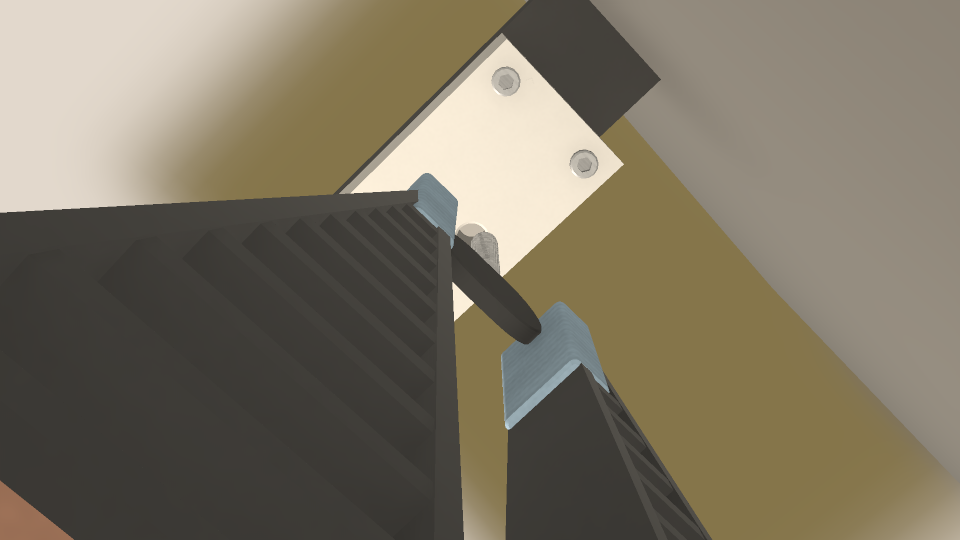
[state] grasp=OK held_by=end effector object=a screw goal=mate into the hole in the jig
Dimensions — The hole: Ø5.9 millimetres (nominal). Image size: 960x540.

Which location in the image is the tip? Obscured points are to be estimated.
[484, 244]
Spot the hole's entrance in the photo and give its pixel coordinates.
[471, 238]
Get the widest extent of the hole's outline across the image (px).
30
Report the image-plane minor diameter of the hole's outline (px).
29
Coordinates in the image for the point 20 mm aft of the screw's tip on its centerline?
[485, 273]
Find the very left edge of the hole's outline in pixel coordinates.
[456, 238]
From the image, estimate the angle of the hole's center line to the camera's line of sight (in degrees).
13.4
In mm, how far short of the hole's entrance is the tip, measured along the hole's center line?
Hard to tell when looking along the axis: roughly 5 to 25 mm. A side view would help.
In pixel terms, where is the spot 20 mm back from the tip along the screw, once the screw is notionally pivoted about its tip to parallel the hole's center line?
[485, 273]
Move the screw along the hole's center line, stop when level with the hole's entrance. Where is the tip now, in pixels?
[483, 226]
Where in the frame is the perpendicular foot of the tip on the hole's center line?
[471, 257]
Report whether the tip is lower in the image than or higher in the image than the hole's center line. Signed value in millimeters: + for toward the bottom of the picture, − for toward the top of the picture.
-2.4
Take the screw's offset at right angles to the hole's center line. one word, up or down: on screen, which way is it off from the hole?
up
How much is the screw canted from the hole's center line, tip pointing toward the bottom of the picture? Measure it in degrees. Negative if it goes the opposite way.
0.2
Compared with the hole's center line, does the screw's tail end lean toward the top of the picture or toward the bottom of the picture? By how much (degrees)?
0.2° up
